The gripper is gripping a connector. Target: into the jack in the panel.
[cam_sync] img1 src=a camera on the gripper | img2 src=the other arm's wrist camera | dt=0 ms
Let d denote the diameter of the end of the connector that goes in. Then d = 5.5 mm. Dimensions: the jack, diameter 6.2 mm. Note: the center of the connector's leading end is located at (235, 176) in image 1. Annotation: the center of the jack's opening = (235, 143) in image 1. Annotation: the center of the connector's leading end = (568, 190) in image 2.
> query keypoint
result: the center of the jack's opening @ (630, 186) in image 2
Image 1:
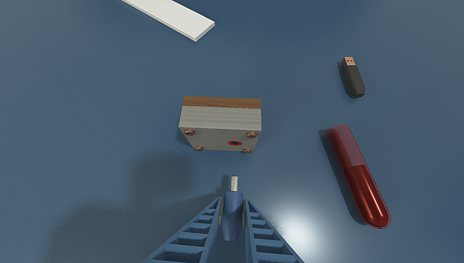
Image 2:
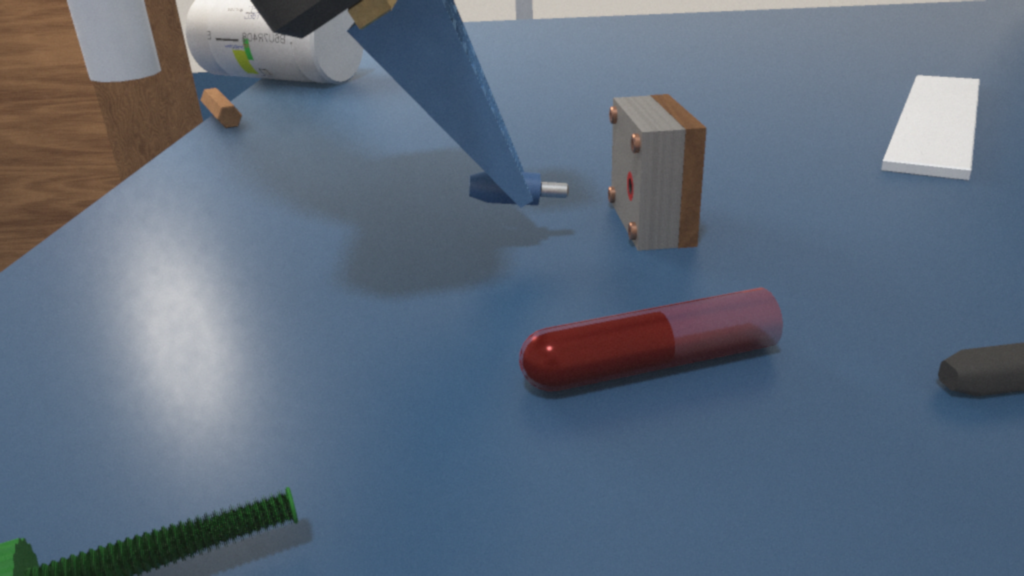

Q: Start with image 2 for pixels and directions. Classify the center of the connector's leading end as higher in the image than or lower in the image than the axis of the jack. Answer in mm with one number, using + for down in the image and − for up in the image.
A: 0.2
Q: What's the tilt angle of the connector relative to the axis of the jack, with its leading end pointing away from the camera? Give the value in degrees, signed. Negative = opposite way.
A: 1
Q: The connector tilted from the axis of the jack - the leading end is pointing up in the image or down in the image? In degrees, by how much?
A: down, 7°
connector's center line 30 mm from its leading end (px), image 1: (231, 227)
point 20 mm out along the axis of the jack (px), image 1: (233, 170)
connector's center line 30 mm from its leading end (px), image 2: (487, 186)
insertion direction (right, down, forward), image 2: [1.00, -0.07, 0.06]
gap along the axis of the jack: 23.6 mm
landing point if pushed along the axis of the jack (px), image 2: (630, 186)
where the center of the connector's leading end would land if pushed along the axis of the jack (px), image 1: (236, 143)
